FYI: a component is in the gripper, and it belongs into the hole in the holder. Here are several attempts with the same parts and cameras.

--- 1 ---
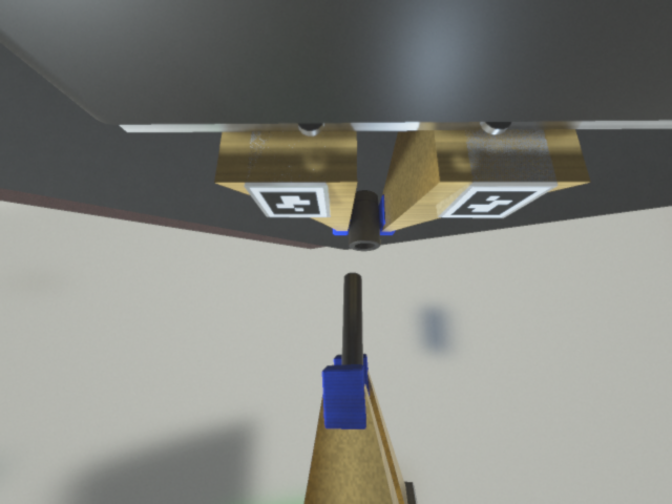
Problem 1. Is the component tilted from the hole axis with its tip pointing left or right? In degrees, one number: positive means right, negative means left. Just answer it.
1
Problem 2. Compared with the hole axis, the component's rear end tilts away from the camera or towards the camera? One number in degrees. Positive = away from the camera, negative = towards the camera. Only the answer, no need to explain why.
-11

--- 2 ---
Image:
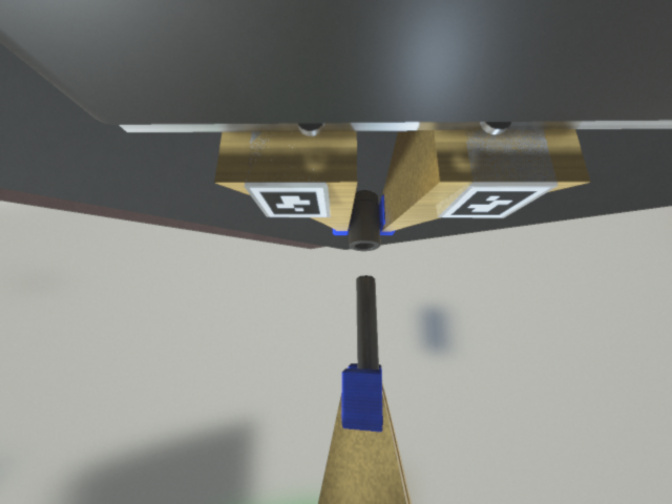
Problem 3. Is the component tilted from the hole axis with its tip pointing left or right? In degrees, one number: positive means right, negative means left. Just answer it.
0
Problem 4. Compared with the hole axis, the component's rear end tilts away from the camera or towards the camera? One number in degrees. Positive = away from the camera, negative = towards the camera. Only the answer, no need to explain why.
0

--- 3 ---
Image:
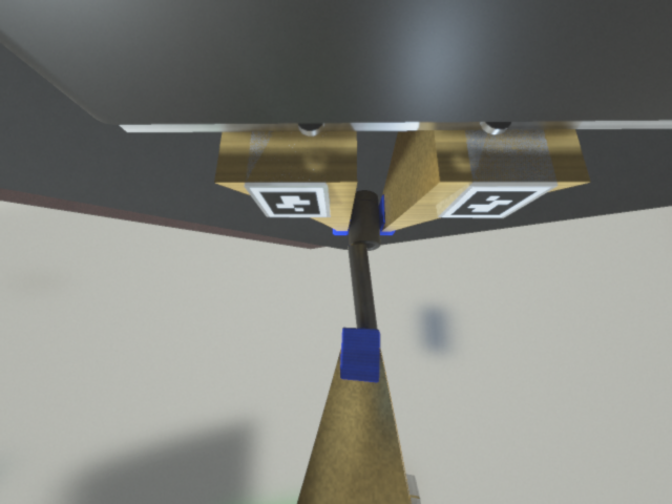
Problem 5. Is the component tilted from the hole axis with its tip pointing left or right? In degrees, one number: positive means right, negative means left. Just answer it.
-6
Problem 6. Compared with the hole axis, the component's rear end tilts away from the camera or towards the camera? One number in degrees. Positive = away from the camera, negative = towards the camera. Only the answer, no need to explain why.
7

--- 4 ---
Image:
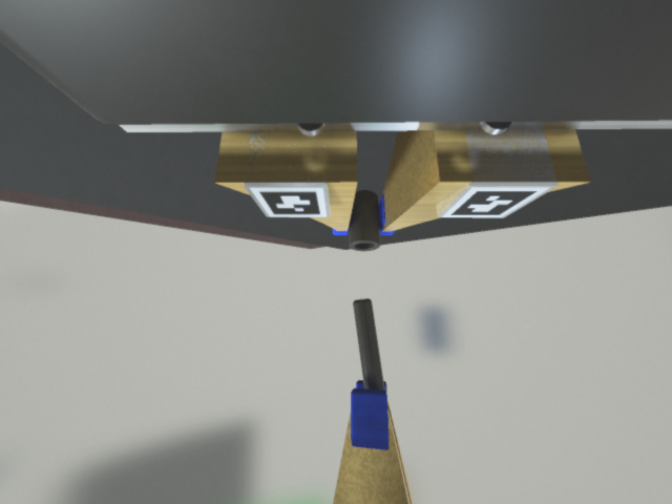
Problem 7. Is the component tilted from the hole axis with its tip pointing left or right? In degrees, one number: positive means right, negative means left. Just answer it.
-7
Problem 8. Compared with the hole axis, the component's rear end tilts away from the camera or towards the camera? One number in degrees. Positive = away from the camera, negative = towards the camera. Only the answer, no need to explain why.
11
